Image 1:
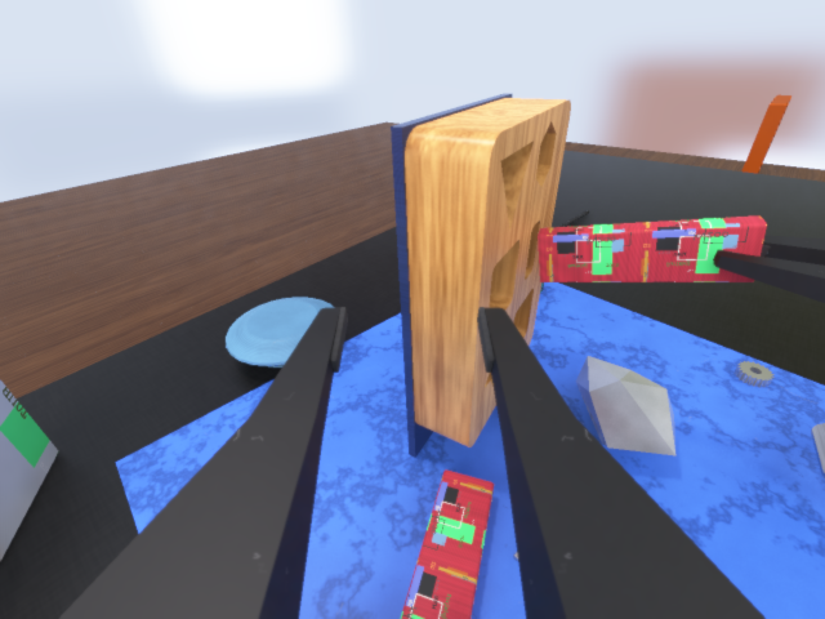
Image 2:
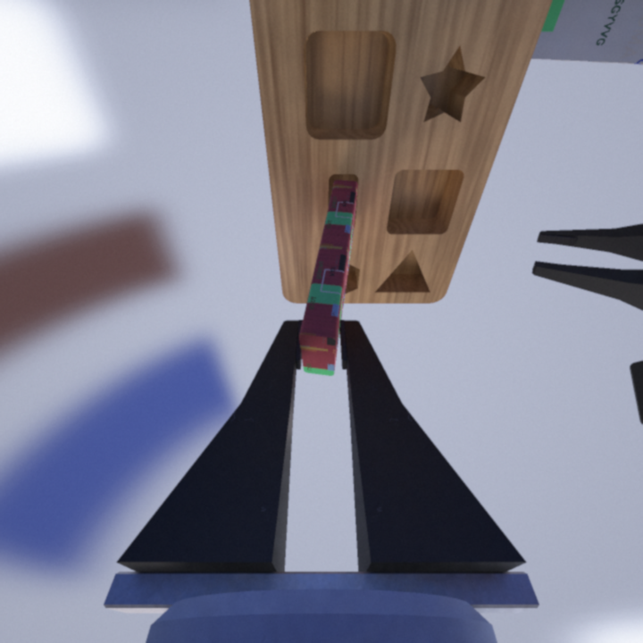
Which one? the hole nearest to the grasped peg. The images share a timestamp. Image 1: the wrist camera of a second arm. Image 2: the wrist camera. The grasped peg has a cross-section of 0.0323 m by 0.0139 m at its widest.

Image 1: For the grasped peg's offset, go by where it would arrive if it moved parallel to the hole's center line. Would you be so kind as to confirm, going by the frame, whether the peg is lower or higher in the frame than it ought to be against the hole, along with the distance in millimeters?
Lower, 2.0 mm

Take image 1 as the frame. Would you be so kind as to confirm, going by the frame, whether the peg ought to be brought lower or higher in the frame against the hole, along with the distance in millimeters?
Higher, 2.0 mm

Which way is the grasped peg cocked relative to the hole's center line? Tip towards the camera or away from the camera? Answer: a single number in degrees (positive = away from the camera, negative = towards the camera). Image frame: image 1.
-3.1

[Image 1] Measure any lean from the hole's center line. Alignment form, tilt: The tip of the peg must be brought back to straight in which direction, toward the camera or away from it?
The tip must be brought back 3.1° away from the camera.

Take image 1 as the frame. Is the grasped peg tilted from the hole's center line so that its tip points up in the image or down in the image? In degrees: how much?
13.4 degrees down

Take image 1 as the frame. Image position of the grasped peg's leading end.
(540, 255)

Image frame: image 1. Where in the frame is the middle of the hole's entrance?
(532, 250)

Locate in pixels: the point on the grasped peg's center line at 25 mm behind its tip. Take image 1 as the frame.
(583, 254)

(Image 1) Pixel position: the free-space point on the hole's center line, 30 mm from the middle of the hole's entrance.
(581, 260)

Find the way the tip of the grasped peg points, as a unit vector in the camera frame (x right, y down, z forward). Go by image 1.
[-0.90, -0.03, 0.43]

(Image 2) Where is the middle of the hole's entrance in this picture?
(342, 204)

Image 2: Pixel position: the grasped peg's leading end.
(344, 205)

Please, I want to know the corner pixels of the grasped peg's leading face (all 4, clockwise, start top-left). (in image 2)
(333, 179), (358, 181), (354, 228), (332, 226)

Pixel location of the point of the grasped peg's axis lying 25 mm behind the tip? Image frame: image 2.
(340, 231)

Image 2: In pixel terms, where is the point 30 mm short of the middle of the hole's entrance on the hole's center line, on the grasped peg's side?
(345, 226)

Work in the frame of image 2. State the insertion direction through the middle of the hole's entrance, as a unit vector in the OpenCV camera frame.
[0.00, -0.69, 0.72]

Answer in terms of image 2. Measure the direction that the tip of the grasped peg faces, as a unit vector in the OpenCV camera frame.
[0.15, -0.81, 0.57]

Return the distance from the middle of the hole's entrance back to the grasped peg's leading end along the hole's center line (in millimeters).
5.8

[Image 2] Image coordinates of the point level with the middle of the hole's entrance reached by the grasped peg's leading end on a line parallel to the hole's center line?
(344, 201)

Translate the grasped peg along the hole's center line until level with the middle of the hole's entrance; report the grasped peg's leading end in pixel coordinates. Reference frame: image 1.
(531, 253)

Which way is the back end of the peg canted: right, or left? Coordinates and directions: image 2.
It's canted left.

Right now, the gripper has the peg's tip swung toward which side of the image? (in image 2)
Right
